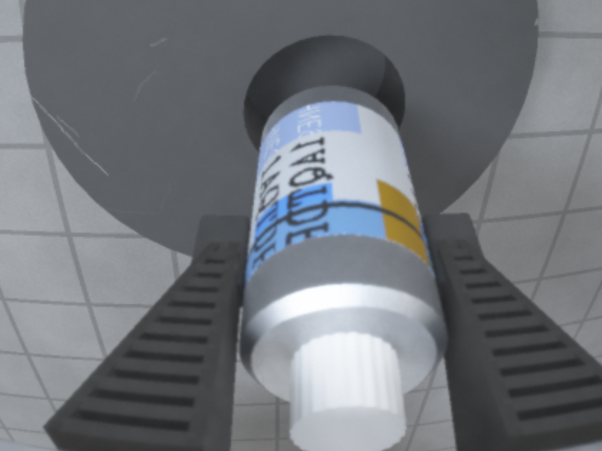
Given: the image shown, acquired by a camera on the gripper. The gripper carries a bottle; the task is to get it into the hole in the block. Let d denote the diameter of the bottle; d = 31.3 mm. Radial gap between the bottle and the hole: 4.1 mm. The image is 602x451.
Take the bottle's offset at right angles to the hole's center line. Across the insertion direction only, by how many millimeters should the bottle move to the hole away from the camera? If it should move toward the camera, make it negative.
-3 mm
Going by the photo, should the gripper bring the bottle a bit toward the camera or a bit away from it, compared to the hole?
A bit toward the camera, 3 mm.
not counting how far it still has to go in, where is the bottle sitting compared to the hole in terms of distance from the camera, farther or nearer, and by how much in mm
farther, 3 mm
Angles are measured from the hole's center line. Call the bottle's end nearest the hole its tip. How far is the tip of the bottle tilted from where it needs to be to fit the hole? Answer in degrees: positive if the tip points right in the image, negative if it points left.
+6°
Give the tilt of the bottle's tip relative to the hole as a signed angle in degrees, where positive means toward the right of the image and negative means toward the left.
+6°
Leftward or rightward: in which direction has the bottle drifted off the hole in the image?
Leftward
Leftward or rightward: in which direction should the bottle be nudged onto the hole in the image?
Rightward
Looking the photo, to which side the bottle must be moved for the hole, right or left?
Right
